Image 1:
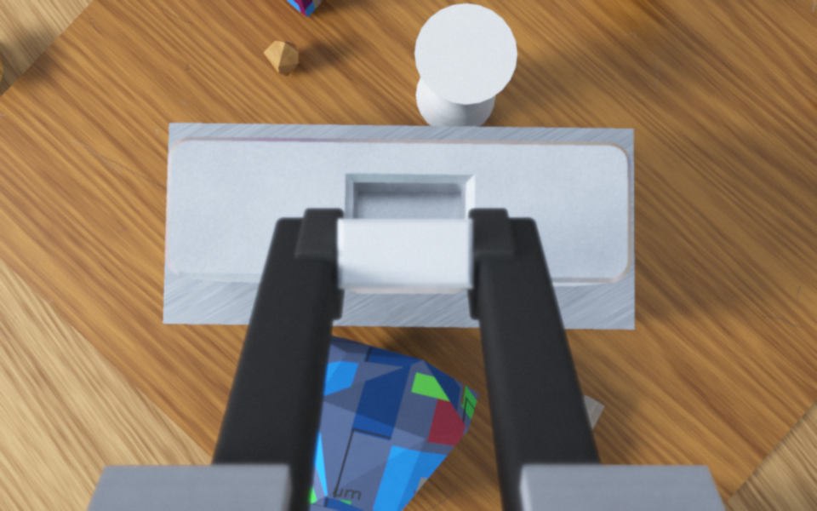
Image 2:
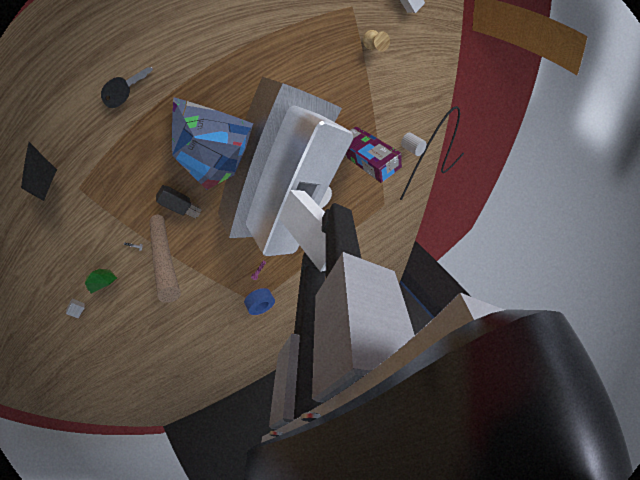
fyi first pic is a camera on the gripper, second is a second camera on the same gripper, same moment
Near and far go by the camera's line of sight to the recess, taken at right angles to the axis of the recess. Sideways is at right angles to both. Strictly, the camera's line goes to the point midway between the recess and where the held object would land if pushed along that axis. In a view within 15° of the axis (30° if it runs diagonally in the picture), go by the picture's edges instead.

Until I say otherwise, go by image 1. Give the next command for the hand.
Shift the held block 13.9 mm toward the top of the picture. Then push it straight in.
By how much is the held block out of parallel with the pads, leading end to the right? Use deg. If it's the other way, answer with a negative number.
1
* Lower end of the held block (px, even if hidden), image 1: (407, 268)
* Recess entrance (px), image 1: (409, 215)
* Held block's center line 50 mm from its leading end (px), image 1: (405, 255)
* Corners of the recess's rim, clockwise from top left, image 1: (352, 180), (466, 182), (466, 251), (351, 249)
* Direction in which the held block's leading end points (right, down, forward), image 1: [0.01, 0.07, 1.00]
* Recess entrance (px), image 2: (302, 201)
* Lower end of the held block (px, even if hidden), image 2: (290, 204)
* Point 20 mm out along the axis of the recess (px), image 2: (316, 216)
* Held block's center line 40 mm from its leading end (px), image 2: (321, 239)
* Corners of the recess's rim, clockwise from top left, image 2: (300, 184), (318, 186), (303, 217), (286, 217)
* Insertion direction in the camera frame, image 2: [-0.55, -0.65, 0.51]
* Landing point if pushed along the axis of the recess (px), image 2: (287, 200)
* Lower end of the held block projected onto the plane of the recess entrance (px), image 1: (407, 269)
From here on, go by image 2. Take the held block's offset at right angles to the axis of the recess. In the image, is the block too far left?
Yes
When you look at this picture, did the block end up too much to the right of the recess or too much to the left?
left
